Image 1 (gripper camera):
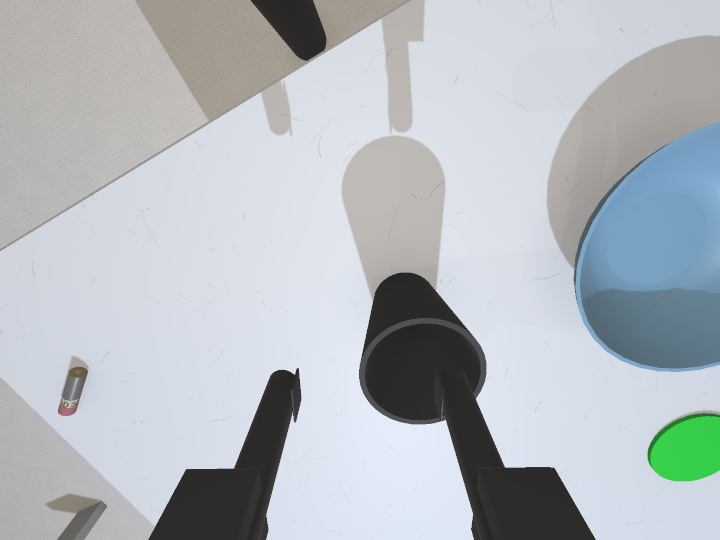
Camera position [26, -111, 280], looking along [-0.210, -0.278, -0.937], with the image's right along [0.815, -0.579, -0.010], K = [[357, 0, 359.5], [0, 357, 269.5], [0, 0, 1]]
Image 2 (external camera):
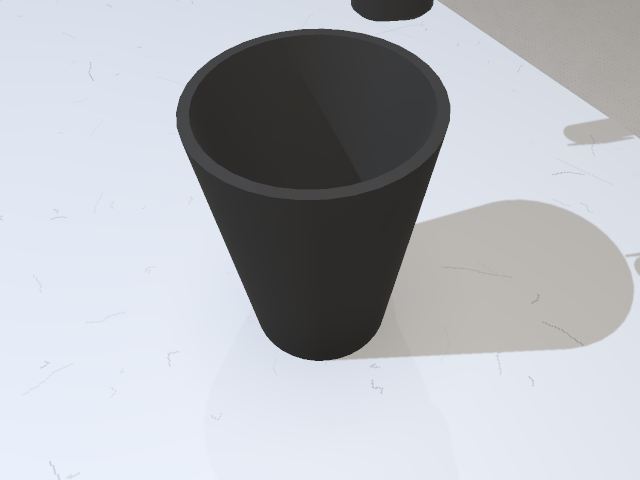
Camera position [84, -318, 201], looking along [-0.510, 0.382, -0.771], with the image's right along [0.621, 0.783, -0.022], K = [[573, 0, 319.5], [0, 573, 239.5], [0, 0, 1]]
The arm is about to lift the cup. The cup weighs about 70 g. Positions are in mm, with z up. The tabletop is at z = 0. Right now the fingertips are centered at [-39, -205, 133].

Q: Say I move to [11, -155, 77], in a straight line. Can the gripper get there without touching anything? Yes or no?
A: Yes
